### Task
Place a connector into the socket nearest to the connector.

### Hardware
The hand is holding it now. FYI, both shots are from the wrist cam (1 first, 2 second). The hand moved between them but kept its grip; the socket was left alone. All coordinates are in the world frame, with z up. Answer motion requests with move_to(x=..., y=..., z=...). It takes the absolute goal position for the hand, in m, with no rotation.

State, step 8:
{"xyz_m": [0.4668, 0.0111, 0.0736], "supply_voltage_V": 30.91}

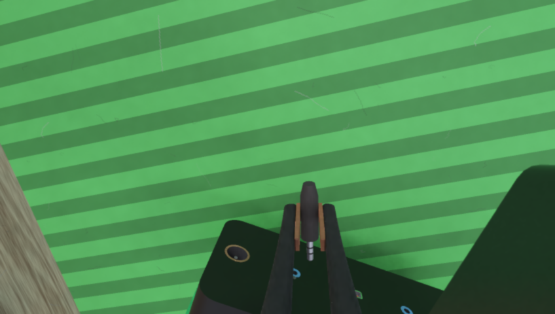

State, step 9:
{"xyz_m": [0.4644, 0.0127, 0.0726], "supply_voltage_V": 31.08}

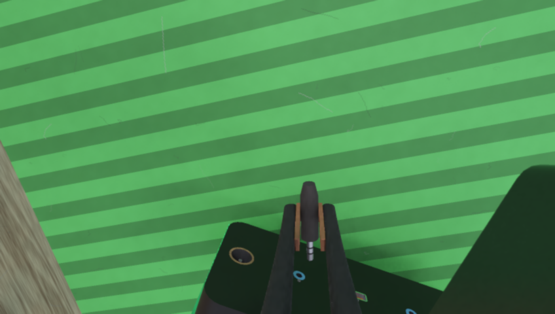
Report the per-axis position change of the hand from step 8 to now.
[-0.0024, 0.0016, -0.0010]
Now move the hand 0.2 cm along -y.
move_to(x=0.4644, y=0.0107, z=0.0726)
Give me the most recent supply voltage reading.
31.08 V
